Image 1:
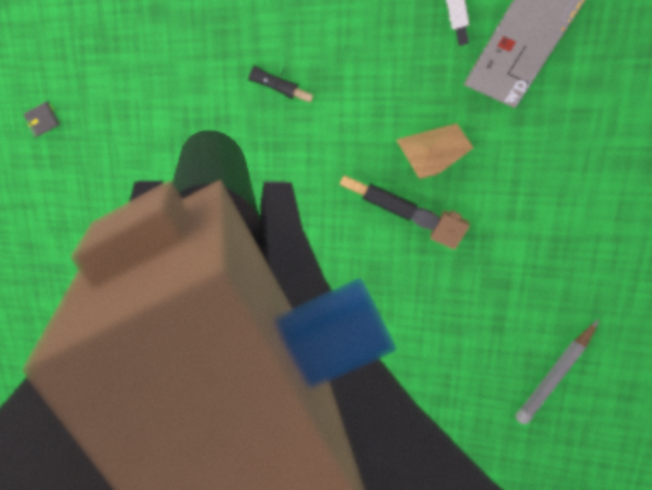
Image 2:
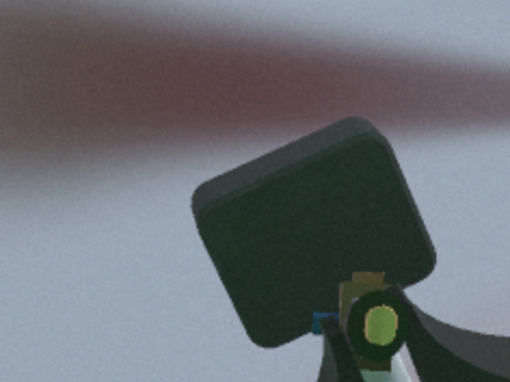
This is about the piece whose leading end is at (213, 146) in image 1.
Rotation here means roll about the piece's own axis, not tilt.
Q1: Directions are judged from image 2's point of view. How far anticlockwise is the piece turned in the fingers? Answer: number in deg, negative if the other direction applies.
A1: -29
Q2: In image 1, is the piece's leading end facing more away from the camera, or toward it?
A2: Away
